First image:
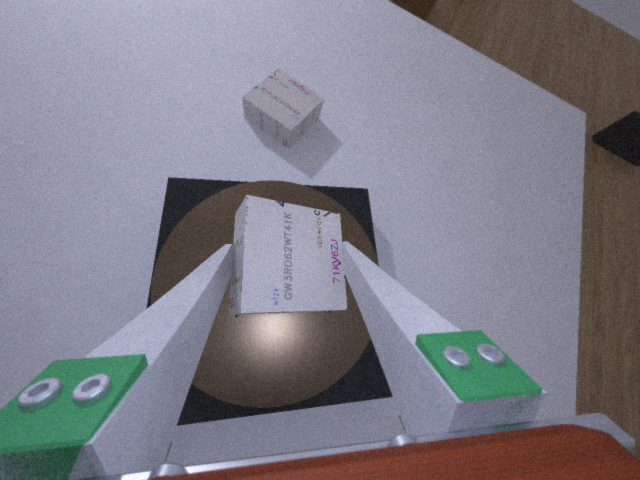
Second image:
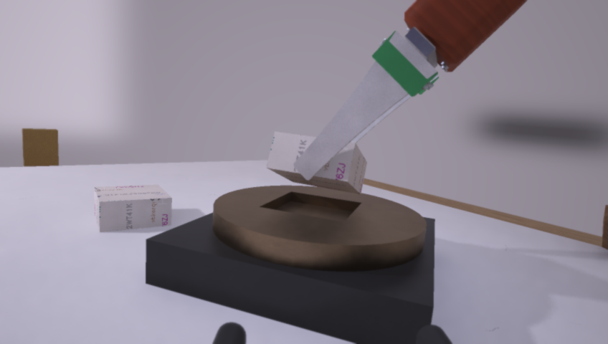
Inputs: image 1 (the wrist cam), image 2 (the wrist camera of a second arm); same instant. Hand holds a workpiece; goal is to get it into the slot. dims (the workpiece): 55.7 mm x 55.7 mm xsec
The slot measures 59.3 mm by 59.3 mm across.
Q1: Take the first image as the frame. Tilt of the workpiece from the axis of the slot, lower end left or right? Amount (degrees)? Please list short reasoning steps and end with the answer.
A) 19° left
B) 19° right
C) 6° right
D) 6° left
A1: Lower end at (280, 264)
20 mm back along its center line: (294, 256)
If it were straight, that would be at (282, 255)
The difference has a component of 12.4 px right
At about 1.91 px/mm, that's 12.4 / 1.91 = 6.5 mm
Its top leans asin(6.5 / 20) = 19° that way, so its lower end points left
Final answer: A
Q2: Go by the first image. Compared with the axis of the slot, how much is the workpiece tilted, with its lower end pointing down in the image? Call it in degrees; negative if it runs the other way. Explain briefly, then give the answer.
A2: Lower end at (280, 264)
20 mm back along its center line: (294, 256)
If it were straight, that would be at (282, 255)
The difference has a component of 0.3 px down in the image
At about 1.84 px/mm, that's 0.3 / 1.84 = 0.2 mm
Its top leans asin(0.2 / 20) = 1° that way, so its lower end points up in the image
Final answer: -1
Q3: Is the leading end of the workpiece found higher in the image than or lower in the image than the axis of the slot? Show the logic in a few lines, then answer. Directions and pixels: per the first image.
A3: Lower end at (280, 264), slot at (284, 268)
Gap along the axis ≈ 17.6 mm
Pushed straight in, it lands at (279, 270)
Its miss has a component of 2.5 px down in the image
Scale that way ≈ 1.48 px/mm
Offset = 2.5 / 1.48 = 1.7 mm
Final answer: lower
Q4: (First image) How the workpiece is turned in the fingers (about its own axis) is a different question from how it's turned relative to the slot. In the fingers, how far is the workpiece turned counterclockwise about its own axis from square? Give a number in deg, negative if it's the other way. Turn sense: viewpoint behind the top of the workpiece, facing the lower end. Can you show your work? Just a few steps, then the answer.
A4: Across its lower end, its midline runs from (280, 313) to (280, 221)
Square in the fingers, that would run from (281, 313) to (280, 221)
So it's rolled about 1° clockwise
Final answer: -1
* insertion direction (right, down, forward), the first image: [-0.20, 0.33, 0.92]
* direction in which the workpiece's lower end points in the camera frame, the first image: [-0.50, 0.28, 0.82]
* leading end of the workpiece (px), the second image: (316, 181)
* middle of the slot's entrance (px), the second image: (313, 204)
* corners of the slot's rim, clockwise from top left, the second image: (259, 206), (291, 191), (361, 202), (343, 222)
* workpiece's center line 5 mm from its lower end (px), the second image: (318, 175)
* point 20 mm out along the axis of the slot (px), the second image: (316, 177)
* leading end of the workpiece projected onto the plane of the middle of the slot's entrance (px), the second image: (314, 205)
